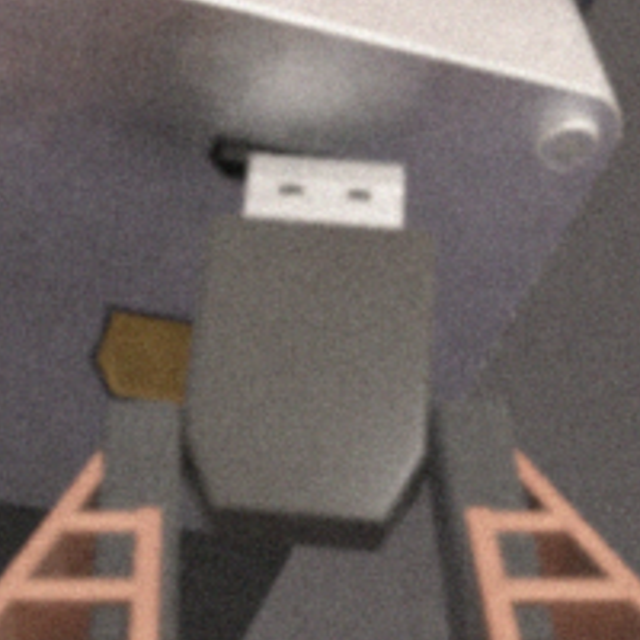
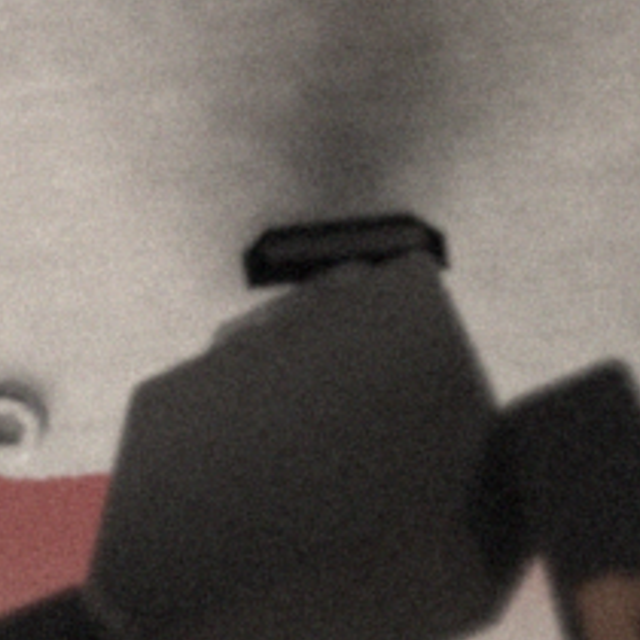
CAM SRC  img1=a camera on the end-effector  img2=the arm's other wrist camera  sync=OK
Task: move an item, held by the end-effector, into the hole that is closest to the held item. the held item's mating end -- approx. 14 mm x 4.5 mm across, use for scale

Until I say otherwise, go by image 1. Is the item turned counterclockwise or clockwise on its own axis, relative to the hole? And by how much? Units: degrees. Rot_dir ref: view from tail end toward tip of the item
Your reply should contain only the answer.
17 degrees counterclockwise
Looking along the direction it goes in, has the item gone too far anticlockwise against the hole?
Yes
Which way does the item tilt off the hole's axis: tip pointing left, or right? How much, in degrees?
11 degrees right
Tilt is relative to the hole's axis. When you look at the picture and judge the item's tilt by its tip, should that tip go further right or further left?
The tip should go further left.
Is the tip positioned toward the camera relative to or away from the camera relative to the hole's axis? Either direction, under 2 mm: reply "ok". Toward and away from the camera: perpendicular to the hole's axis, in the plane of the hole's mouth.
ok
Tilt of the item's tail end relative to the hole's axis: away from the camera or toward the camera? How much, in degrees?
7 degrees away
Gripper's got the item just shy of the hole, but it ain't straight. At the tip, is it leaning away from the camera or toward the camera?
Toward
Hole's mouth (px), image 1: (278, 168)
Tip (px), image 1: (326, 175)
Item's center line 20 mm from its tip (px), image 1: (311, 344)
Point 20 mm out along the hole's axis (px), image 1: (300, 309)
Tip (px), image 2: (298, 322)
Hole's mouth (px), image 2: (342, 249)
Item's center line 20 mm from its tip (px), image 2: (307, 445)
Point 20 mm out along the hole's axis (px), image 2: (331, 422)
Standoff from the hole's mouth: 4 mm
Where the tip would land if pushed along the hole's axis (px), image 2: (301, 293)
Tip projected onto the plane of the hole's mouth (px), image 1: (321, 150)
